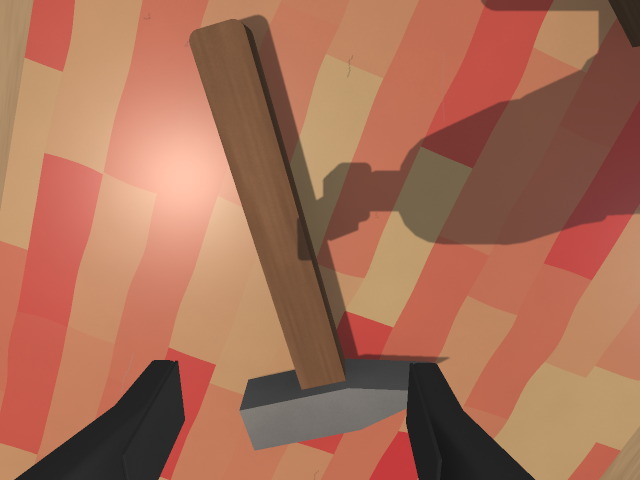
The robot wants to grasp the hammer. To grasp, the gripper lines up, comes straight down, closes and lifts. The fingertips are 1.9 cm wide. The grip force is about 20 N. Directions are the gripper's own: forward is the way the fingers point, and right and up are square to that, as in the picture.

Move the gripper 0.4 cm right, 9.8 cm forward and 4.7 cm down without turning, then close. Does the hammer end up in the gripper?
Yes
